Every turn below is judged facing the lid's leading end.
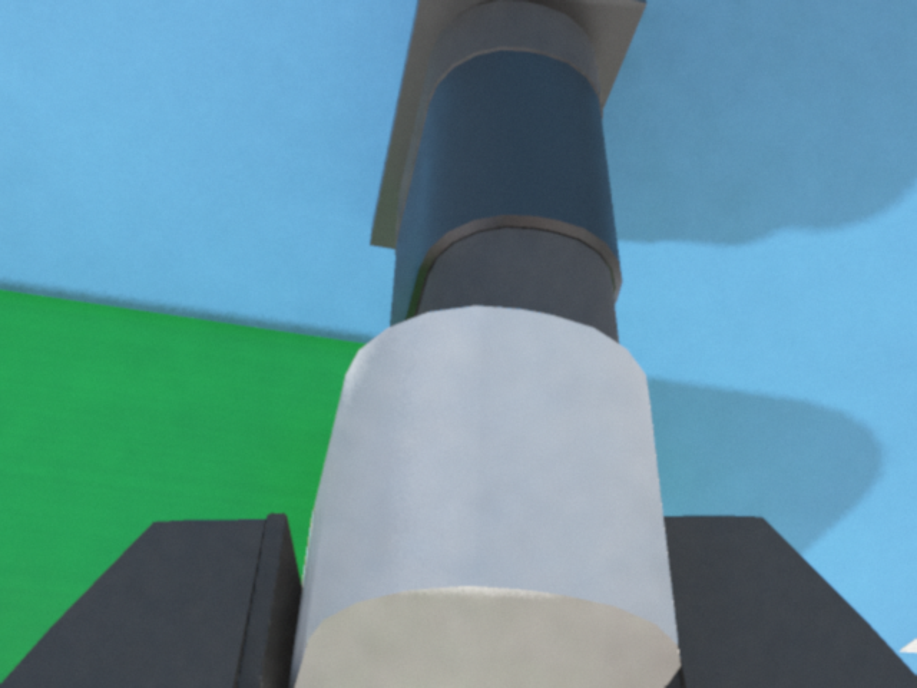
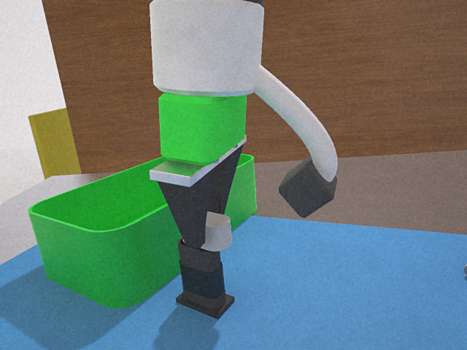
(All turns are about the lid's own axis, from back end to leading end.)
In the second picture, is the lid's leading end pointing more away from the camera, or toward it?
Away
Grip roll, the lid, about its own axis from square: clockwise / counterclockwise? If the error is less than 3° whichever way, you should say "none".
Counterclockwise
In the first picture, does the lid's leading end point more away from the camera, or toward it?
Away
